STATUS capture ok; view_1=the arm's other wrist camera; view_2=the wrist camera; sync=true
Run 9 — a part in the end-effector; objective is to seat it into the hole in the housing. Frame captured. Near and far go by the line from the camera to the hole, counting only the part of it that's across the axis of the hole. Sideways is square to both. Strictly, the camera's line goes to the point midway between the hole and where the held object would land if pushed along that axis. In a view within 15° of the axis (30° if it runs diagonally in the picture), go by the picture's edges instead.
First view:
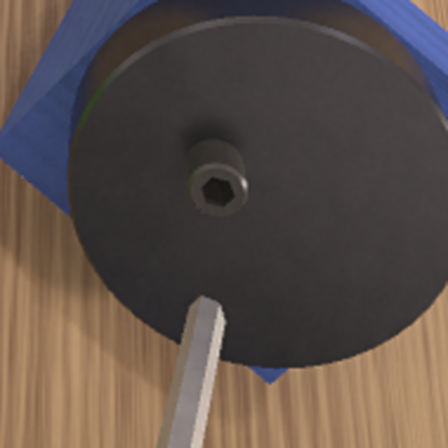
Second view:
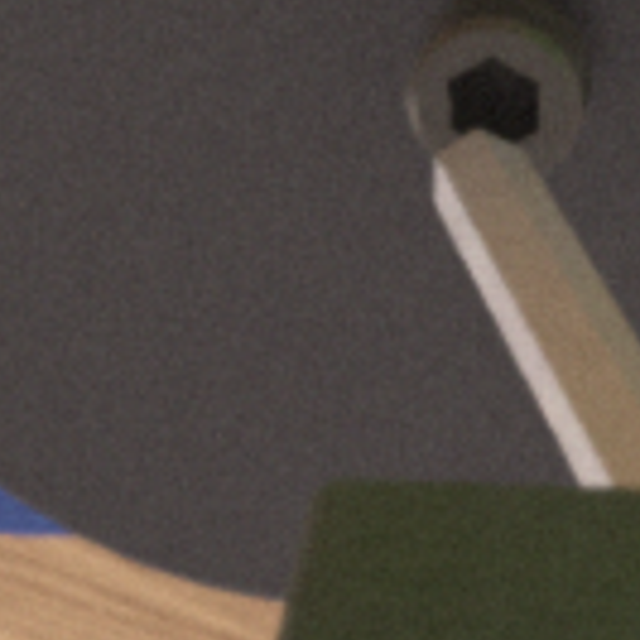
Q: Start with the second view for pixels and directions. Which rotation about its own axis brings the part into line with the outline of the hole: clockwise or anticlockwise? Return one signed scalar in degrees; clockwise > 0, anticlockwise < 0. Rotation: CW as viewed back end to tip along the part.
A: 0

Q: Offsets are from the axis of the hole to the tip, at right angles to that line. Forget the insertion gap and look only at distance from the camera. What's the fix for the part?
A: Move it away from the camera.

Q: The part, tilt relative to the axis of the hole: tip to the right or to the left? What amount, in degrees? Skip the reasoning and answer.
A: left, 15°

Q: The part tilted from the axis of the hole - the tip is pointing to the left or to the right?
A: left
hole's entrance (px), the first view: [217, 192]
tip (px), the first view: [207, 312]
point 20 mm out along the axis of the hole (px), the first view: [235, 336]
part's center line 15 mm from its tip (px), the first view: [185, 414]
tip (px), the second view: [478, 175]
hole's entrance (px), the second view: [493, 106]
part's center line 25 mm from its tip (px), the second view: [619, 426]
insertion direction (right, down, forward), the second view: [-0.01, -0.46, 0.89]
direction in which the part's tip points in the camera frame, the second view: [-0.29, -0.44, 0.85]
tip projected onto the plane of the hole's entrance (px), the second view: [521, 47]
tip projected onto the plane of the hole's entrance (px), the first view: [196, 199]

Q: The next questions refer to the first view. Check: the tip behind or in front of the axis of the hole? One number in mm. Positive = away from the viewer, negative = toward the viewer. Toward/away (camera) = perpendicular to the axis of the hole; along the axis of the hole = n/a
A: 1

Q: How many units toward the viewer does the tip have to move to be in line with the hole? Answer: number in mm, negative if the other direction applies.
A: 1
